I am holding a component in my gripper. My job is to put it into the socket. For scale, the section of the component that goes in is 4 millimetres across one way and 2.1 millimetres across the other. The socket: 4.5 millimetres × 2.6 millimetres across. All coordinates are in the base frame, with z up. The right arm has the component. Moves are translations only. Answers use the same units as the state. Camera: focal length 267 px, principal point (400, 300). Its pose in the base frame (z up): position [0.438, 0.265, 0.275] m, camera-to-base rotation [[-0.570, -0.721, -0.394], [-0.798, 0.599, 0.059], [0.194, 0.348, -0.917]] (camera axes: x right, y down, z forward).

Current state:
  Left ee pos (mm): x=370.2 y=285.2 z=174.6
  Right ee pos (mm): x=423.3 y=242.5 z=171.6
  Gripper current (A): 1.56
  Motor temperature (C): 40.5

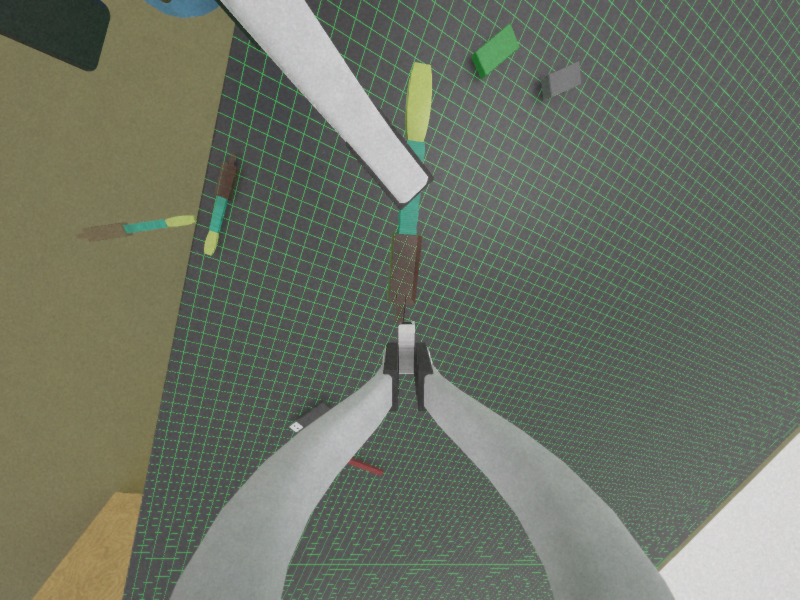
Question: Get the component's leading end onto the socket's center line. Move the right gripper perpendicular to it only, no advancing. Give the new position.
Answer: x=421.4 y=239.9 z=172.2
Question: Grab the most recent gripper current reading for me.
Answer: 1.56 A
